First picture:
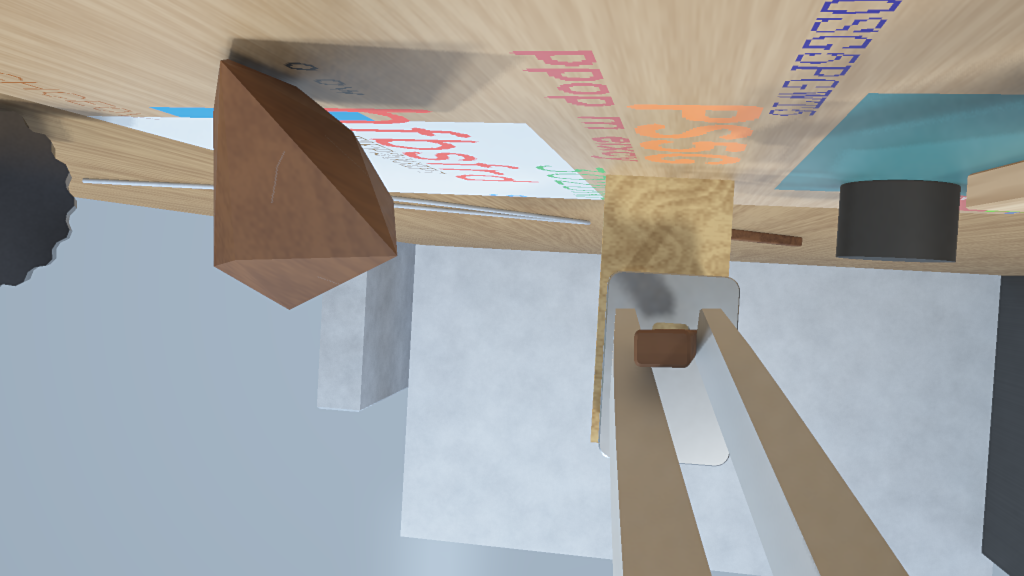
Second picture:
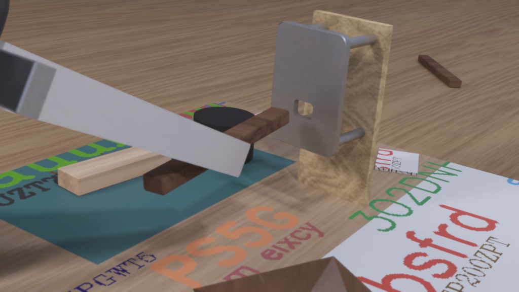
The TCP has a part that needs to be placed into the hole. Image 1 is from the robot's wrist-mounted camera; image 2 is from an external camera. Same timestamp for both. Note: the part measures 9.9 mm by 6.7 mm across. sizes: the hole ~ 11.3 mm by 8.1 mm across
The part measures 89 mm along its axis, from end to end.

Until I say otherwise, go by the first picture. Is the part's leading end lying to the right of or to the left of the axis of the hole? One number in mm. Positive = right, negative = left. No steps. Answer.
2

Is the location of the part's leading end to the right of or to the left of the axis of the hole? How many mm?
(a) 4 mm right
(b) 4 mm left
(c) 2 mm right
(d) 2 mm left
c

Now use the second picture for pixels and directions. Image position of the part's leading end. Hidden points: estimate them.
(280, 114)

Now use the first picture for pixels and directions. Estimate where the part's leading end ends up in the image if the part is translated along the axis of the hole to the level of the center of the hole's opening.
(675, 336)

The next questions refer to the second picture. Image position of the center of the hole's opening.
(302, 109)

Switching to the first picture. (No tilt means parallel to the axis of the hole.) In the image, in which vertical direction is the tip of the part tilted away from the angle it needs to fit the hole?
Down

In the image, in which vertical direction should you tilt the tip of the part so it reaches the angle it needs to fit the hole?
Up

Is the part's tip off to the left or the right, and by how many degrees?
The right, 9.2°

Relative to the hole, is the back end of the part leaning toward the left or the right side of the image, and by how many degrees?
Toward the left side, 9.2 degrees

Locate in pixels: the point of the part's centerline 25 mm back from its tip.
(677, 342)

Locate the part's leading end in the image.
(681, 341)

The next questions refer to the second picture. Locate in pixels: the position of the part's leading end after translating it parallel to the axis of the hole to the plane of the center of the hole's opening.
(300, 108)

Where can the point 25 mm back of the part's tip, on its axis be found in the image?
(250, 131)

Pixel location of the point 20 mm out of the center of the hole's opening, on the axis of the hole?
(275, 118)

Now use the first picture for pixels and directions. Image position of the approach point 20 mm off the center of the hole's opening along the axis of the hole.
(678, 342)

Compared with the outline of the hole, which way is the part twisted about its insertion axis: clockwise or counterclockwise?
It's twisted counterclockwise.

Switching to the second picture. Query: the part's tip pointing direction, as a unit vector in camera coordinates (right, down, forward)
[0.53, -0.32, 0.79]

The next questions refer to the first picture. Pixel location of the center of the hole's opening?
(670, 336)

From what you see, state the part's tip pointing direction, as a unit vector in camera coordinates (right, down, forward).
[0.24, 0.05, 0.97]

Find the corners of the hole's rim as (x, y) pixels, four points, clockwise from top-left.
(652, 321), (690, 324), (688, 350), (651, 348)

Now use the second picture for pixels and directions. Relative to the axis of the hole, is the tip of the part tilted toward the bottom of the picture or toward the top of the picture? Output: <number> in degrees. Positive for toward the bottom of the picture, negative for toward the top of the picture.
-7.3

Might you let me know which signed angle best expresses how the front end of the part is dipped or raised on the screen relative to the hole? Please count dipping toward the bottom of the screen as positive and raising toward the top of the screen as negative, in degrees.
-7.3°

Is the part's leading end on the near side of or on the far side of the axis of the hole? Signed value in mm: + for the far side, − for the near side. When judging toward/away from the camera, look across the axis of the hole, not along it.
1

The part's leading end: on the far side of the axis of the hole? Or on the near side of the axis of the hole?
Far side
